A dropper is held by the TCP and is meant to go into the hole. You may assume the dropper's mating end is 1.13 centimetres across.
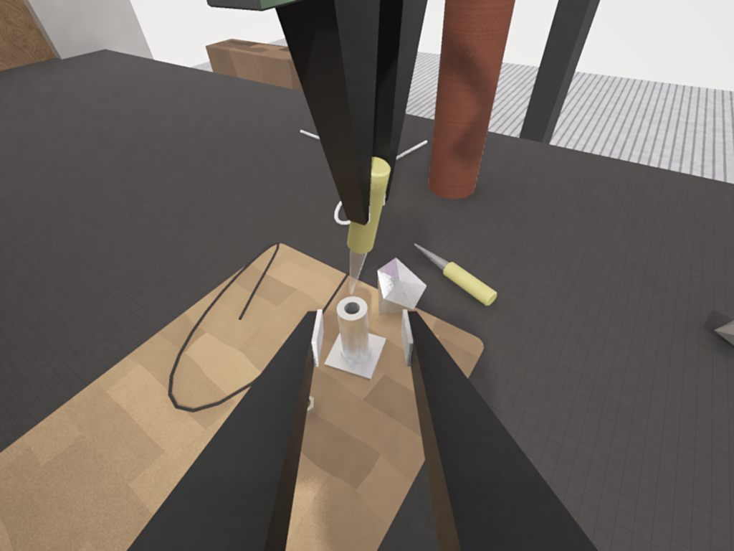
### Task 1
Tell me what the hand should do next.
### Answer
Tilt the dropper's top 9° left and 6° to the far side, pivoting on its bottom. Shift the dropper 2.0 mm to the near side. Then guide it straight in.
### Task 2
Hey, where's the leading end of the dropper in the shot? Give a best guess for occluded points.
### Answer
[350, 293]
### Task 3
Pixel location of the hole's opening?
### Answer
[352, 308]
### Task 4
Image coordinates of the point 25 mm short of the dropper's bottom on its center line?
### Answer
[355, 270]
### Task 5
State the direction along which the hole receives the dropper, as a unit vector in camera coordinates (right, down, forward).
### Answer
[0.04, 0.70, 0.71]
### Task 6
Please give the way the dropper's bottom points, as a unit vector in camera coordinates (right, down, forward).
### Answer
[-0.14, 0.63, 0.77]
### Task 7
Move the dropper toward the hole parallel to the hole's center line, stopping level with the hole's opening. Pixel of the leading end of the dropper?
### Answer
[352, 306]
